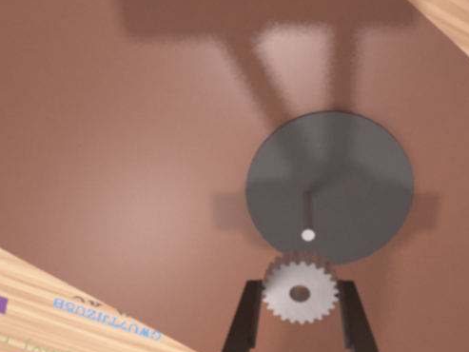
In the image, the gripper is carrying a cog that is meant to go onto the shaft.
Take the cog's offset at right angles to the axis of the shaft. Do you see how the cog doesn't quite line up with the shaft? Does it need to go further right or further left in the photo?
It needs to go further right.
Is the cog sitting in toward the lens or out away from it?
in
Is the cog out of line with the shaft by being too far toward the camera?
Yes
